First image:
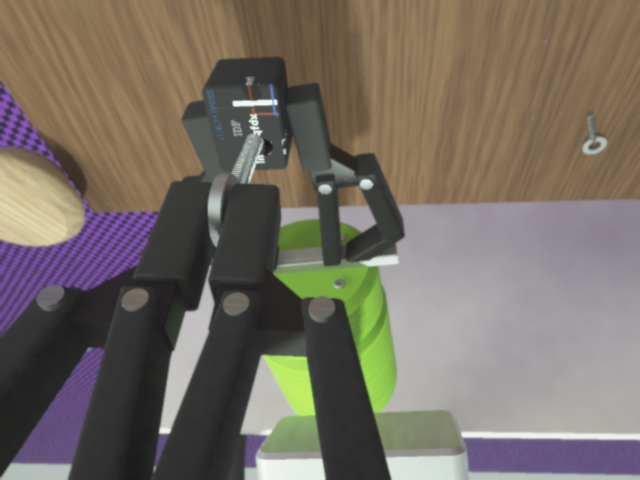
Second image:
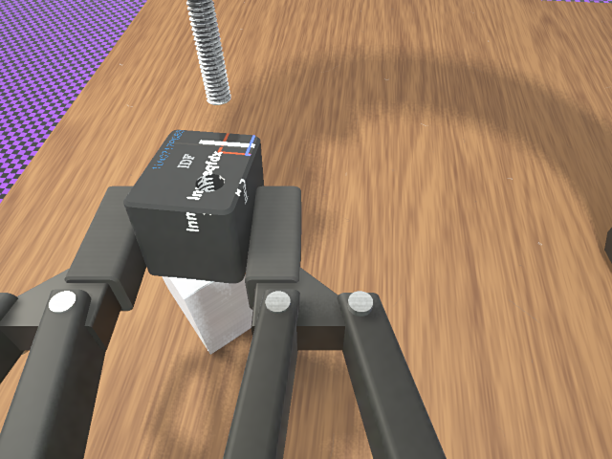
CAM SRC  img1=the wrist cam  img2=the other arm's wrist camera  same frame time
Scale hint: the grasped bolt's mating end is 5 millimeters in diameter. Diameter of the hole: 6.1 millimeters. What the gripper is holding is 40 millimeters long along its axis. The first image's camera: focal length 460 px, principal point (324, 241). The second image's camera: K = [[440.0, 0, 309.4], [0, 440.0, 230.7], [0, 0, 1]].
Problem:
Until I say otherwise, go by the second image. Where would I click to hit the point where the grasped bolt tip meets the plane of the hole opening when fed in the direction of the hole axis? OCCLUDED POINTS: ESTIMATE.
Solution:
(227, 155)

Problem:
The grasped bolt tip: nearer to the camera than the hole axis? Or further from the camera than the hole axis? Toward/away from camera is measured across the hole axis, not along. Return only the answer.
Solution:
further

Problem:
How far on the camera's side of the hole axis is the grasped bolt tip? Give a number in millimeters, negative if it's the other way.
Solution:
-9.3

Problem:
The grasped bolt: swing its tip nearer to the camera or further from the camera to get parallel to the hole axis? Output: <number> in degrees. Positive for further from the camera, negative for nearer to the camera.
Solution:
1

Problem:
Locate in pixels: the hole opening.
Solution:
(210, 182)

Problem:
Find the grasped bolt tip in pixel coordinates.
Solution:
(219, 100)

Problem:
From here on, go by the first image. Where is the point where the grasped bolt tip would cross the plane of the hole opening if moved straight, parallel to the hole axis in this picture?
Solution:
(261, 117)

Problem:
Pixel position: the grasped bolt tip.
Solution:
(255, 140)

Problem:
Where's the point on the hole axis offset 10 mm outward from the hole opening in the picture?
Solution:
(259, 164)

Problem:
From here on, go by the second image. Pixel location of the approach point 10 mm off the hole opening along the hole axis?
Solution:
(202, 141)

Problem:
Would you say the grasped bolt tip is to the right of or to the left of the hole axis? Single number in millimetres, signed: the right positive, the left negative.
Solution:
4.6

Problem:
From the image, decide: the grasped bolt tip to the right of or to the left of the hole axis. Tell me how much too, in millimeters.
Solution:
4.6 mm right

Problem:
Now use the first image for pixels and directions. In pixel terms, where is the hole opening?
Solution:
(263, 147)

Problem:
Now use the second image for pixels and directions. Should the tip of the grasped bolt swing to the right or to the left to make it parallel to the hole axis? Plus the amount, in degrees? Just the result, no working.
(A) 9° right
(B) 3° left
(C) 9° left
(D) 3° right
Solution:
B

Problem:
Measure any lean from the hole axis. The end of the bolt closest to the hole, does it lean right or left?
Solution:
It leans right.

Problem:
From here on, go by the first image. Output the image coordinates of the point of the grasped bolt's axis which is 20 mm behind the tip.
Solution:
(238, 181)

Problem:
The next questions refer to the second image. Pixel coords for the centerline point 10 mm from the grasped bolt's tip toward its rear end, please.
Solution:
(209, 50)

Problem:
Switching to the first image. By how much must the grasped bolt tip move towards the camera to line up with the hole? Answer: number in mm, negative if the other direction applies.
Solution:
-9.9
